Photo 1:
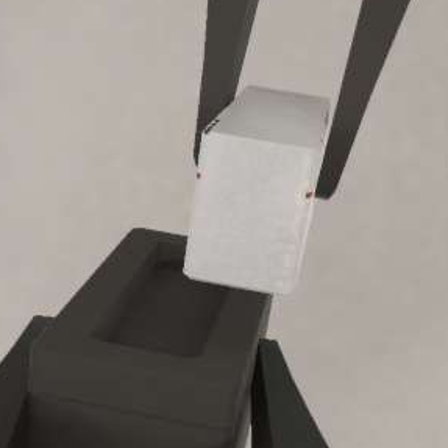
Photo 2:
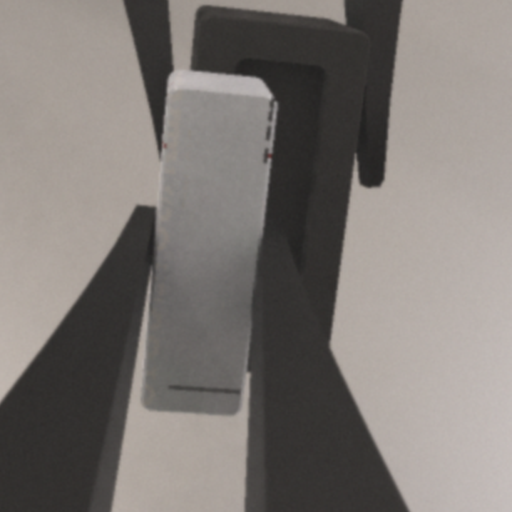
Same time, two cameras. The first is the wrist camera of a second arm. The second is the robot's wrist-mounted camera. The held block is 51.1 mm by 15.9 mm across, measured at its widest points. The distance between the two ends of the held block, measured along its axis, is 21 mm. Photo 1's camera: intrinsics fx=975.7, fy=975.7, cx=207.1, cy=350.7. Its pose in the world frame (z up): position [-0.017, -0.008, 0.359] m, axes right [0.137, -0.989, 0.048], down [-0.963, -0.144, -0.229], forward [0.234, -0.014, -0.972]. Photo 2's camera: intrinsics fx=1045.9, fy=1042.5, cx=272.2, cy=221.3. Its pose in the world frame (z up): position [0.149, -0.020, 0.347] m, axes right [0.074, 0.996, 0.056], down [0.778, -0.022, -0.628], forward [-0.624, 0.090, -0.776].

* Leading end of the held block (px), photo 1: [256, 239]
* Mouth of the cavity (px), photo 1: [176, 291]
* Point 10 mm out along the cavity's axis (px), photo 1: [183, 234]
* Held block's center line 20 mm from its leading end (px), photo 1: [276, 116]
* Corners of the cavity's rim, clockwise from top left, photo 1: [159, 240], [243, 256], [199, 360], [86, 338]
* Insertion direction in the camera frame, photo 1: [-0.14, 0.91, 0.40]
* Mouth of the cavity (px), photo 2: [266, 205]
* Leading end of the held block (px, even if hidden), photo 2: [202, 223]
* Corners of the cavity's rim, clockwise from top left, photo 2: [236, 57], [330, 66], [295, 343], [206, 337]
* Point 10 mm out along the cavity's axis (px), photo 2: [271, 219]
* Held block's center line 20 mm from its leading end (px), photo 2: [206, 257]
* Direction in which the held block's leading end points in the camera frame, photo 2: [-0.09, -0.25, 0.96]
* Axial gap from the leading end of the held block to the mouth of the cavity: 11 mm
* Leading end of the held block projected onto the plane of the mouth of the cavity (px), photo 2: [201, 209]
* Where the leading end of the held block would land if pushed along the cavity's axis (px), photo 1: [246, 300]

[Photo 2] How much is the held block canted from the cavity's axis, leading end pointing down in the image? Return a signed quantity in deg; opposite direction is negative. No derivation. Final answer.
0

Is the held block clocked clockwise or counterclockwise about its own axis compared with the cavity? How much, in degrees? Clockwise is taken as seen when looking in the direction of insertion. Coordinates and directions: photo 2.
0°

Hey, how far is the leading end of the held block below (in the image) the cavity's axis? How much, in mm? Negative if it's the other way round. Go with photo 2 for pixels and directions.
0
